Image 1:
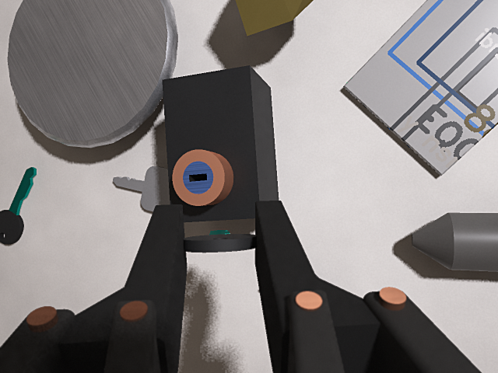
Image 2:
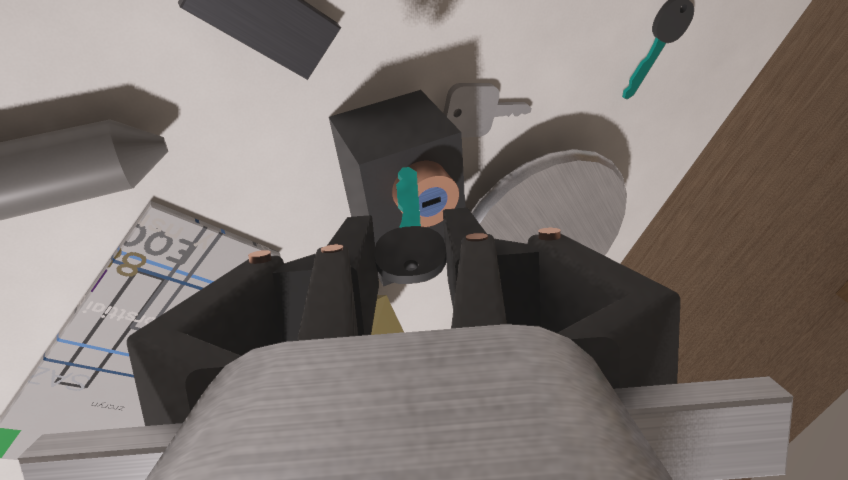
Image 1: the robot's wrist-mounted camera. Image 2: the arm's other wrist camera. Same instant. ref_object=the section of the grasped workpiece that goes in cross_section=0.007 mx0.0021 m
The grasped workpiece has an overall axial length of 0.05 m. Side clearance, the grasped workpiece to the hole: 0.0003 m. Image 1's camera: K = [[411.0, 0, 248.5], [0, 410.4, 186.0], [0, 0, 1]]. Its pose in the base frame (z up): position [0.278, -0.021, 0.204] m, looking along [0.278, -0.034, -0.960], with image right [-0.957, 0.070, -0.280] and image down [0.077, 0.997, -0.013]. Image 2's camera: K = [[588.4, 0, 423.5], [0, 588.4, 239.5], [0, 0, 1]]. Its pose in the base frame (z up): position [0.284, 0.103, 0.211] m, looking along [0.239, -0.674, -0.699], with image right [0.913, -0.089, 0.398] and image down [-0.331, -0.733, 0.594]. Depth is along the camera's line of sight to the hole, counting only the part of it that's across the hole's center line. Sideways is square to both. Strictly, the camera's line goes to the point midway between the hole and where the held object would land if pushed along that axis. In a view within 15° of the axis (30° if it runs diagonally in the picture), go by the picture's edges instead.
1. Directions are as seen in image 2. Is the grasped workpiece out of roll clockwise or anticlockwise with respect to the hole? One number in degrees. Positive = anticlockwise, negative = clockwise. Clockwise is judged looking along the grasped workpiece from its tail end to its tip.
-2
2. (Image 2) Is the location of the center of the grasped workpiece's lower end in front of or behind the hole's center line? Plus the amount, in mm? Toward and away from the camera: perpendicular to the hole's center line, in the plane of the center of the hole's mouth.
in front, 23.7 mm
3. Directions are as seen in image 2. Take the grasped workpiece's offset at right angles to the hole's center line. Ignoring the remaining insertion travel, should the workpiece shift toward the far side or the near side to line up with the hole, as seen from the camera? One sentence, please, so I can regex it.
It should shift toward the far side.
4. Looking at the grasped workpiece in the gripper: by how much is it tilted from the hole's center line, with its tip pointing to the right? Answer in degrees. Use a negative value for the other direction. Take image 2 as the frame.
+19
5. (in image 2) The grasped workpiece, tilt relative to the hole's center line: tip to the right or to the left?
right
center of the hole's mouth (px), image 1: (198, 177)
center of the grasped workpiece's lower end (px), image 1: (220, 232)
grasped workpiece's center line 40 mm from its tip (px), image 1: (220, 242)
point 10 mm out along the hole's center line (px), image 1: (187, 176)
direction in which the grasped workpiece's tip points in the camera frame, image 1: [-0.07, 0.05, 1.00]
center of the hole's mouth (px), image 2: (431, 202)
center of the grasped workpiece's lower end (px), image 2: (406, 169)
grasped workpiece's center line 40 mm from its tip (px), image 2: (410, 254)
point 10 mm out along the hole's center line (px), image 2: (443, 217)
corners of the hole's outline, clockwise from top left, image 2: (421, 202), (440, 196), (441, 201), (422, 208)
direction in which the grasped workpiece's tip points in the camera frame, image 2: [-0.05, -0.68, 0.73]
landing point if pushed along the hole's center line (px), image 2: (399, 161)
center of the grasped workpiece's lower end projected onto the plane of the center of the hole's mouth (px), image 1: (225, 231)
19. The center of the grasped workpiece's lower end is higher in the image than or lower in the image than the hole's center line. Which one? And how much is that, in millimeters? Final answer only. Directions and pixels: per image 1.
lower, 21.7 mm
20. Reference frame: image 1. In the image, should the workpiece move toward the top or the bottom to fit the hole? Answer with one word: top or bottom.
top
